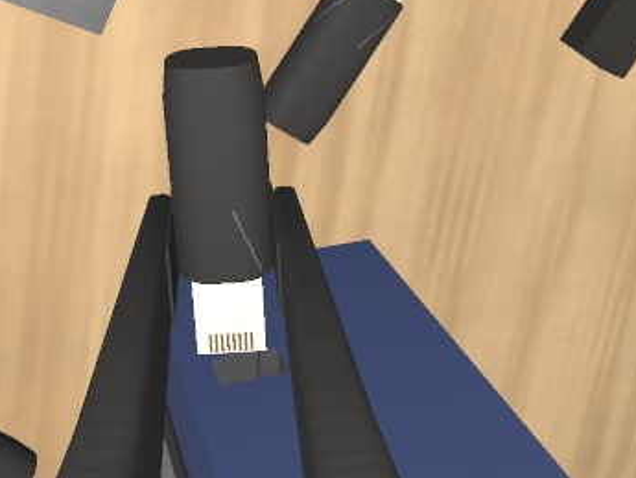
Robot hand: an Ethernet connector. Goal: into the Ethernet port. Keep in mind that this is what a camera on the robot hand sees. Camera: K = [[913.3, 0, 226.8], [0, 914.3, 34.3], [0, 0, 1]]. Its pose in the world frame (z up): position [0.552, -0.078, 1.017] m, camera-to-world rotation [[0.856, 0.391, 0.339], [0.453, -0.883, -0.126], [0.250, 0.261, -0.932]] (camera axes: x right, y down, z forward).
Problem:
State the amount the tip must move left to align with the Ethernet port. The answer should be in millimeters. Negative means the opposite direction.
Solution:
-3.0
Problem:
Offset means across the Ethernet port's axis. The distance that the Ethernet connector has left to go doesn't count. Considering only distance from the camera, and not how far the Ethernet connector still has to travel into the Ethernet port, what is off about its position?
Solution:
It is too far from the camera
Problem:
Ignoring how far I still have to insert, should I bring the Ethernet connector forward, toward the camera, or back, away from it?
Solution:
I should bring it forward.
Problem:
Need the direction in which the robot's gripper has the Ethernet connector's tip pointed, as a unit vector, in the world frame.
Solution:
[0.53, -0.85, 0.00]
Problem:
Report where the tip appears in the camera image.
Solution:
(231, 341)
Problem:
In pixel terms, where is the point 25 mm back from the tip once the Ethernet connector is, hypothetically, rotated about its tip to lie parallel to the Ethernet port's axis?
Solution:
(226, 211)
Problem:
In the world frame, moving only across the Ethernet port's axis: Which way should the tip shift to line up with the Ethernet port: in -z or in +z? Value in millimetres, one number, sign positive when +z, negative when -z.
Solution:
2.1
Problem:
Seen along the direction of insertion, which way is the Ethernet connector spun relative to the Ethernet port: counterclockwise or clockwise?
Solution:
It's spun clockwise.
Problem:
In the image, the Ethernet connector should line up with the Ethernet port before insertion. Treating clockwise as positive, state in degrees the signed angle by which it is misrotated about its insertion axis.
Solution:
+14°
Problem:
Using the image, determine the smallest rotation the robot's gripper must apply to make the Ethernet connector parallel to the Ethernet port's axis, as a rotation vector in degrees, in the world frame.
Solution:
[0, 0, -2]
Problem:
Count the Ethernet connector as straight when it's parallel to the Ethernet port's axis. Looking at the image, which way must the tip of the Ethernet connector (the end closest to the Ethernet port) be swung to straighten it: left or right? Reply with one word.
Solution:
left
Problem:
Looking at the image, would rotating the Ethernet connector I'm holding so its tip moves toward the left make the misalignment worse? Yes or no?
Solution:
No
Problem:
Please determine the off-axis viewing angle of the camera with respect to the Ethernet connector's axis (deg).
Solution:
55
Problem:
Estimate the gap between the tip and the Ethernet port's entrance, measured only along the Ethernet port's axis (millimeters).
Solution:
4.1
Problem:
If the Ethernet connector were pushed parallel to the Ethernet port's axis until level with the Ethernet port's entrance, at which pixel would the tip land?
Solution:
(232, 362)
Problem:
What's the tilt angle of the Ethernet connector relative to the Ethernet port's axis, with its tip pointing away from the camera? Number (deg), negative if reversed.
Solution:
0
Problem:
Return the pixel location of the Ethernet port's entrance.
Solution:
(250, 366)
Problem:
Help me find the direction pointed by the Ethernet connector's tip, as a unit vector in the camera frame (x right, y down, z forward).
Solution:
[0.06, 0.96, 0.28]
